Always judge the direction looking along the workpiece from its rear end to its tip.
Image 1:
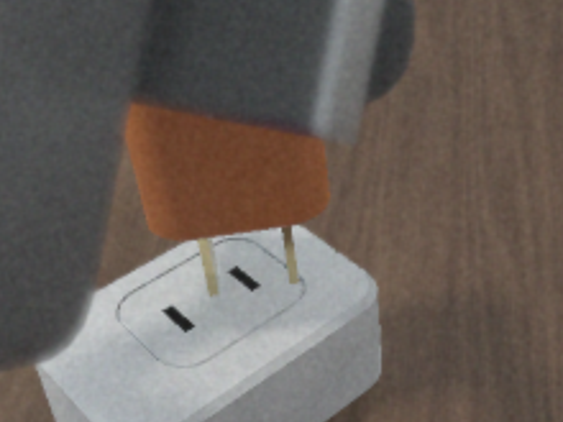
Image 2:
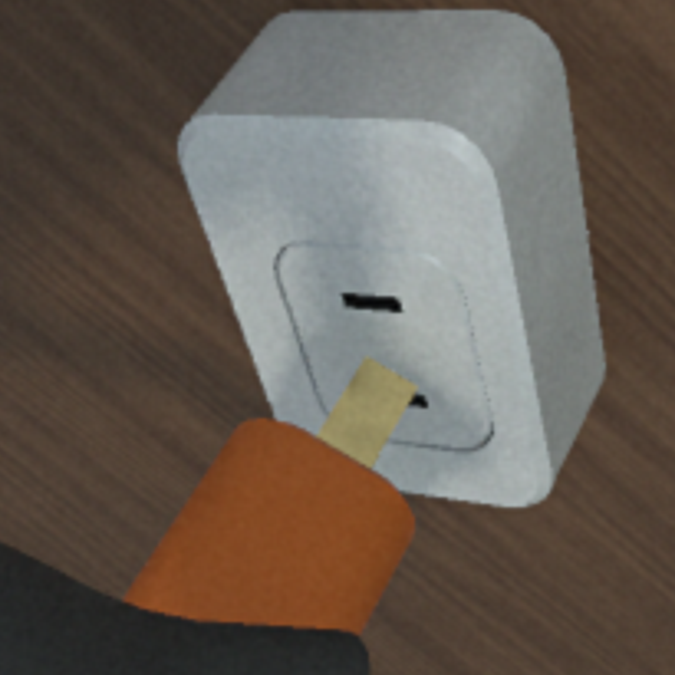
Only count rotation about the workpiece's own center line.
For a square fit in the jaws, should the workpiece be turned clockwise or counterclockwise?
clockwise
